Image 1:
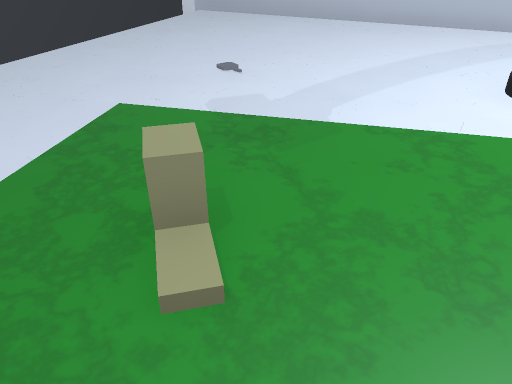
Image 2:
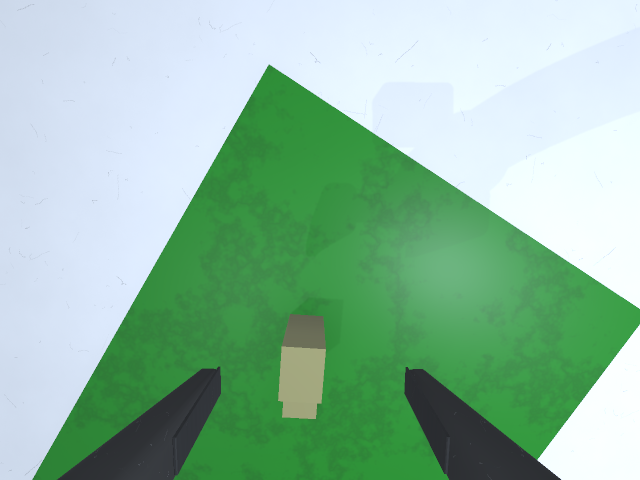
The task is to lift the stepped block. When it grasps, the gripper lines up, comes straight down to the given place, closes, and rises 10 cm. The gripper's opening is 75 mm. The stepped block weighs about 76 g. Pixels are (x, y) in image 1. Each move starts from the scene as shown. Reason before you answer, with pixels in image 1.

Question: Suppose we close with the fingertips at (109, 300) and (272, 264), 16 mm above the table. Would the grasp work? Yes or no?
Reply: Way in: clear.
Between the pads: nothing. They close 4 mm short of it.
Answer: No

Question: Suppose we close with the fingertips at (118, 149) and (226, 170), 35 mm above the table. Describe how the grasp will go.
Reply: Way in: clear.
The fingers overlap it by 21 mm from their tips.
They meet a corner or a slope.
That's too steep for friction to hold.
Answer: It slips out as the fingers close.

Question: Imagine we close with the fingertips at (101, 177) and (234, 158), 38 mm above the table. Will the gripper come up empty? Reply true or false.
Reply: Way in: clear.
The fingers overlap it by 19 mm from their tips.
Width at the pads: 29 mm
Once gripped, the pads press on it head-on.
Weight: about 76 g
Center of mass: (178, 198), 12 mm horizontally from the middle of where it's gripped
The pads can hold that.
Answer: false

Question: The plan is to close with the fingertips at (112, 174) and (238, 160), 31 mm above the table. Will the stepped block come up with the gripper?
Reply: Way in: clear.
The fingers overlap it by 25 mm from their tips.
Width at the pads: 29 mm
Once gripped, the pads press on it head-on.
Weight: about 76 g
Center of mass: (178, 198), 26 mm horizontally from the middle of where it's gripped
The pads can hold that.
Answer: Yes

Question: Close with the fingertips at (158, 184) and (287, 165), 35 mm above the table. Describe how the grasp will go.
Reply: Way in: a finger hits the stepped block at (152, 154).
Answer: A finger hits the stepped block on the way in.

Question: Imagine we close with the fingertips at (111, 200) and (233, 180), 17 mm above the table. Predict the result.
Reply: Way in: clear.
The fingers overlap it by 39 mm from their tips.
Width at the pads: 30 mm
Once gripped, the pads press on it head-on.
Weight: about 76 g
Center of mass: (178, 198), 21 mm horizontally from the middle of where it's gripped
The pads can hold that.
Answer: It's held firmly, and lifts cleanly.
